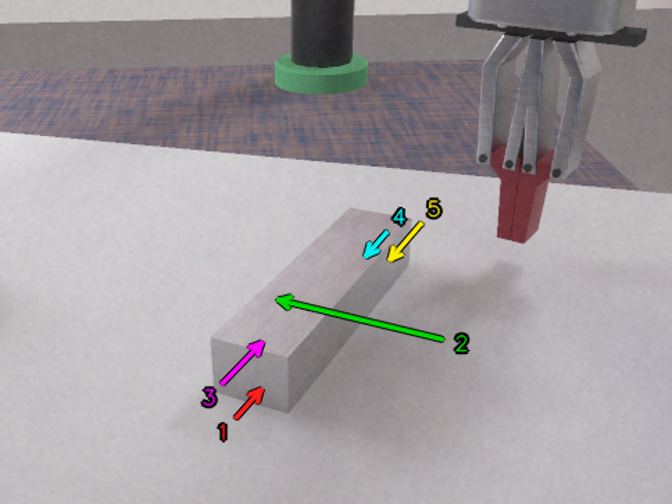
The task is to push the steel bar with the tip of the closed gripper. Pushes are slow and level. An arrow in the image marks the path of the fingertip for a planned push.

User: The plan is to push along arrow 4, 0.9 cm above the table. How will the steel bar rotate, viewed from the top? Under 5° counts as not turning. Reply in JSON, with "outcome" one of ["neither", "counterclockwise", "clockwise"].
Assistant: {"outcome": "neither"}
